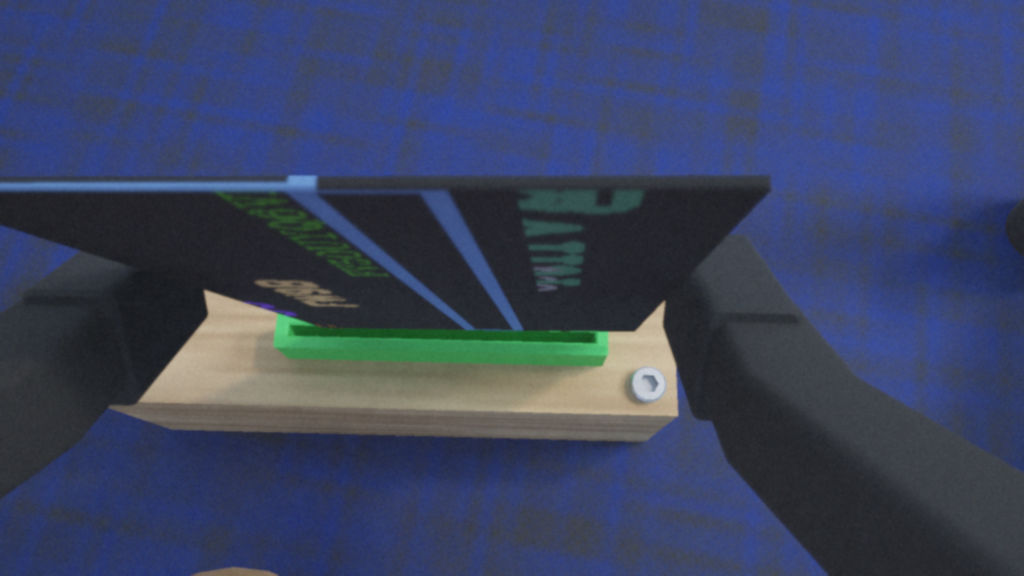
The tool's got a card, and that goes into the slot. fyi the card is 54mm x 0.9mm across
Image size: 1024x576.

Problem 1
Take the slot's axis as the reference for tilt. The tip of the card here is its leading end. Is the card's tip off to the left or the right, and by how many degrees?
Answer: The right, 6°
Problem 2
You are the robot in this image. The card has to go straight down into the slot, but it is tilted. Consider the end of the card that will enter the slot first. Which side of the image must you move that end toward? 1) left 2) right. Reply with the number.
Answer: 1
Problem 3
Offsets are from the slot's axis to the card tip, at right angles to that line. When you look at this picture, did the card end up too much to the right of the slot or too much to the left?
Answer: right
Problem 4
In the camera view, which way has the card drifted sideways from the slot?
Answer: To the right
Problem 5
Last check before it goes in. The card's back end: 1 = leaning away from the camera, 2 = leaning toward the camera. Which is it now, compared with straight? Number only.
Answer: 2
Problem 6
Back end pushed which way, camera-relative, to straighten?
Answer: Away from the camera.
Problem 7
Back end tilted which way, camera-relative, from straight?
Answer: Toward the camera.
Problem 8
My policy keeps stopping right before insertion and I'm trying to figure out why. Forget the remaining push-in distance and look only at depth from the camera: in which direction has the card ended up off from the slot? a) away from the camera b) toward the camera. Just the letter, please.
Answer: b
